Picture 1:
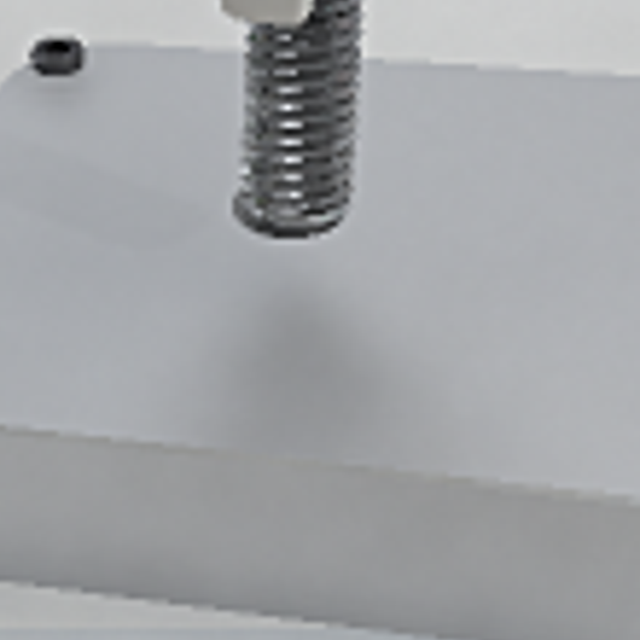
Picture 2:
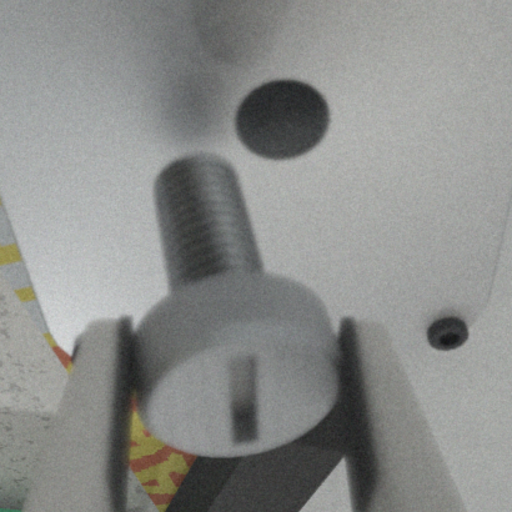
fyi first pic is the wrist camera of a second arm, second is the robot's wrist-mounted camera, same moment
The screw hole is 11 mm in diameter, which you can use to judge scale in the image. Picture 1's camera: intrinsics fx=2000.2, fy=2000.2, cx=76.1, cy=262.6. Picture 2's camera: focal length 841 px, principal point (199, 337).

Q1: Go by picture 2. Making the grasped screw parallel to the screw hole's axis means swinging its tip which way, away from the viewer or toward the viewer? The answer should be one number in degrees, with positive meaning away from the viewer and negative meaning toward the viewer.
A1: 1
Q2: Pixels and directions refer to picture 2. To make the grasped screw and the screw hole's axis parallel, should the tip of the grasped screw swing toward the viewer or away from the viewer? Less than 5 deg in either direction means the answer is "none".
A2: none
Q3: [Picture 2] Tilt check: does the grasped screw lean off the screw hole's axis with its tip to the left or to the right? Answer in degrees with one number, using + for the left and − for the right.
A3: 8
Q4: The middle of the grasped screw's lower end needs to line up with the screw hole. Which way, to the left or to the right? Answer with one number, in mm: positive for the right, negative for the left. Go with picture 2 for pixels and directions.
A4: 10.2
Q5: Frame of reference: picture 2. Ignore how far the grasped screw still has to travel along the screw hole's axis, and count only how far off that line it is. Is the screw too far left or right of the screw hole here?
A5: left
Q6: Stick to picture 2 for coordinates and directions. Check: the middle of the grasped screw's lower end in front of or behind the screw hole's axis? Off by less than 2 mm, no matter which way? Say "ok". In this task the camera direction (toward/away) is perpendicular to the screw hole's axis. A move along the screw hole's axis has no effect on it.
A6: Behind
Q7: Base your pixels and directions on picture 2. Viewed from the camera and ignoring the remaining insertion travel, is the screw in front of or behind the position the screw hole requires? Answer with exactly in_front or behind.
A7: behind
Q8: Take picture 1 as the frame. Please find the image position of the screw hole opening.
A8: (290, 205)
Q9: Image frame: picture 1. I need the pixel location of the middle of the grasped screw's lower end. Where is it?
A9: (297, 201)
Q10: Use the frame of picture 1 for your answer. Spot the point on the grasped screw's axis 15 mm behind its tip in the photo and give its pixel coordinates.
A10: (303, 42)
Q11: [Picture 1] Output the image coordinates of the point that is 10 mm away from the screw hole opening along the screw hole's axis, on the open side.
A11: (289, 115)
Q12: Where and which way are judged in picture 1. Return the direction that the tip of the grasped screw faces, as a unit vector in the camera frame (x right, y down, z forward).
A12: [0.02, 0.88, 0.47]
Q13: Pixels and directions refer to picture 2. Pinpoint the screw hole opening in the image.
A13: (282, 121)
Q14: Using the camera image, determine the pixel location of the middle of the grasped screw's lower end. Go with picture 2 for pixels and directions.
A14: (195, 186)
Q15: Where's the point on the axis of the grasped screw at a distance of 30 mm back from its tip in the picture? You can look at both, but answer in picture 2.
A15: (242, 397)
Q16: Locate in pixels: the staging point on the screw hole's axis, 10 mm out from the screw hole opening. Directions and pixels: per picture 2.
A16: (288, 175)
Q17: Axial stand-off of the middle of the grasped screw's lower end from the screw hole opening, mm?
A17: 7.6 mm
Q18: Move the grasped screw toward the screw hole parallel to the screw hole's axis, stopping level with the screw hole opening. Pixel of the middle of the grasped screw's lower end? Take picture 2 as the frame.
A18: (195, 145)
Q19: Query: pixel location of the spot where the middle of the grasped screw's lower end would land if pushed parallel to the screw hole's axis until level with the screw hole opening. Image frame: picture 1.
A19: (297, 271)
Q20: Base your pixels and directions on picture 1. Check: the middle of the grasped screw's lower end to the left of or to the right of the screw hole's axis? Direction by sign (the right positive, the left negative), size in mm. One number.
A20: 0.6
